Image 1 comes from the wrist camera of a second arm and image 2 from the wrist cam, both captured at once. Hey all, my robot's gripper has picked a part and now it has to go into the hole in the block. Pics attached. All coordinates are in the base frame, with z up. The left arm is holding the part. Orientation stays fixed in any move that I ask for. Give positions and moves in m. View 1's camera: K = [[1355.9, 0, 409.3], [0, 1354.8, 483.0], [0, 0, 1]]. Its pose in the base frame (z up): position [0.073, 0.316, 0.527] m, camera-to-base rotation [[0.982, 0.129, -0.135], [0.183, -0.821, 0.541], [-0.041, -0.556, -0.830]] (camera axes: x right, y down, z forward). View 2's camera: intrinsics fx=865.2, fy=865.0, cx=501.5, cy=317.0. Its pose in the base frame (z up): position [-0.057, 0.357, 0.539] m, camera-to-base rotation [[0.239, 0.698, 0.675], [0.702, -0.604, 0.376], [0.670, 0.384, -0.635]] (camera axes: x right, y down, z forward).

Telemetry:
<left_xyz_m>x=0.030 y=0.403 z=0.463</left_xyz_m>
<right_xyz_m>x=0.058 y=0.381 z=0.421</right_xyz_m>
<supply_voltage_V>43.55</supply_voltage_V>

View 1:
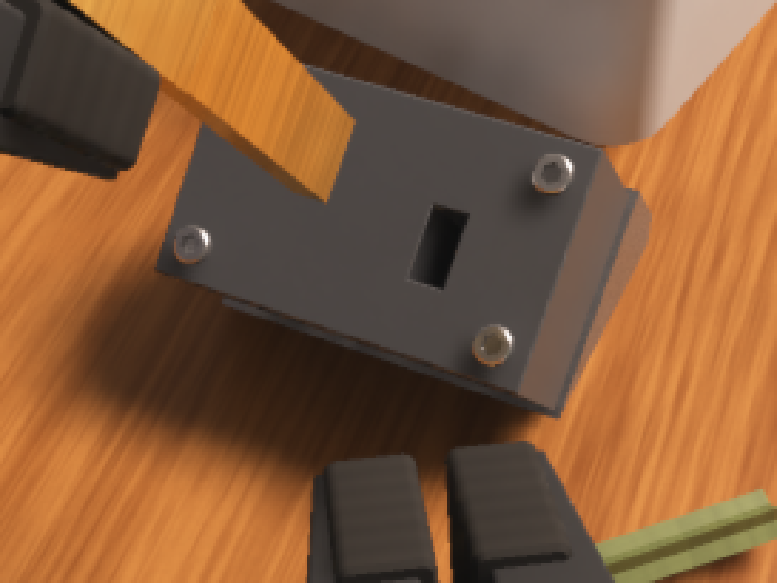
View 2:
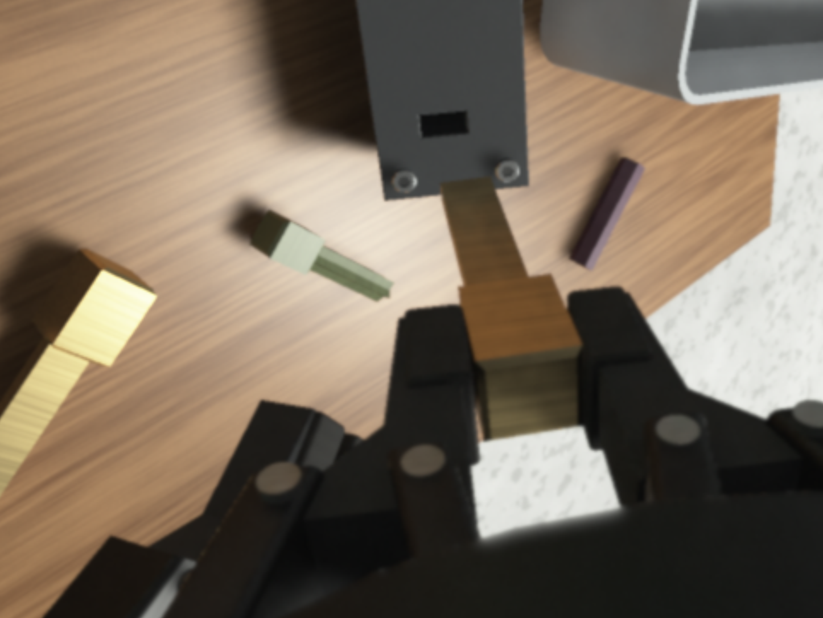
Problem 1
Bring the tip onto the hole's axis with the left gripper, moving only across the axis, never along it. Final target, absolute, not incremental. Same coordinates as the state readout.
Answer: x=0.032 y=0.401 z=0.462

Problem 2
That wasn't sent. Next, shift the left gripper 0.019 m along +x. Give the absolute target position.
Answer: x=0.049 y=0.403 z=0.463
